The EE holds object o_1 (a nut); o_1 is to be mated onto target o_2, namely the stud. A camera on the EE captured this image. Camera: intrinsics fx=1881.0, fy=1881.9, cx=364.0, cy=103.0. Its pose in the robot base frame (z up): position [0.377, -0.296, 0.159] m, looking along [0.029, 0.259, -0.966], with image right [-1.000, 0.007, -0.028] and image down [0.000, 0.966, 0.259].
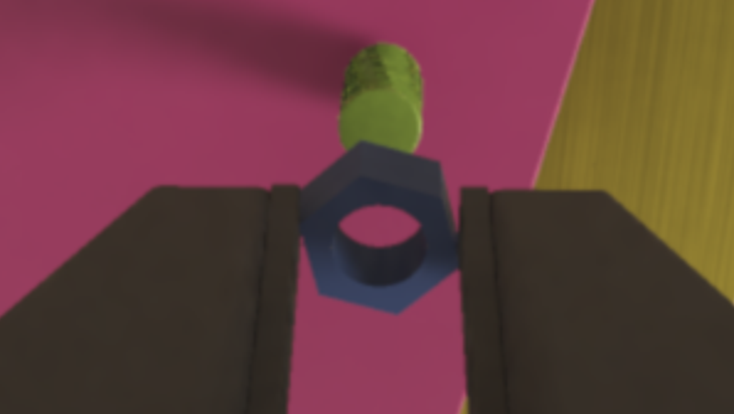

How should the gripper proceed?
Swing the nut's rear end 13° toward the viewer, pivoting on its leading end. Shift the nut 4.4 mm toward the viewer. Then slide it straight on.
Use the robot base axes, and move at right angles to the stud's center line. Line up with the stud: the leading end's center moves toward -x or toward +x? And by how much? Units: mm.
+x, 0.1 mm
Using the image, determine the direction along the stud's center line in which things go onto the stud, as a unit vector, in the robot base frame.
[0.00, 0.00, -1.00]
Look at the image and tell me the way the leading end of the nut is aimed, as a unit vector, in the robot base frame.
[0.01, -0.22, -0.98]
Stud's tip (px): [379, 128]
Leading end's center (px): [379, 207]
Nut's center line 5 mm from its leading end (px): [379, 246]
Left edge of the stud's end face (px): [338, 125]
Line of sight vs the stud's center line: 16°
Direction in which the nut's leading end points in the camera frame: [0.01, -0.47, 0.88]
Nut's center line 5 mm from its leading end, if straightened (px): [378, 230]
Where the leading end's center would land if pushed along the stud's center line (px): [380, 189]
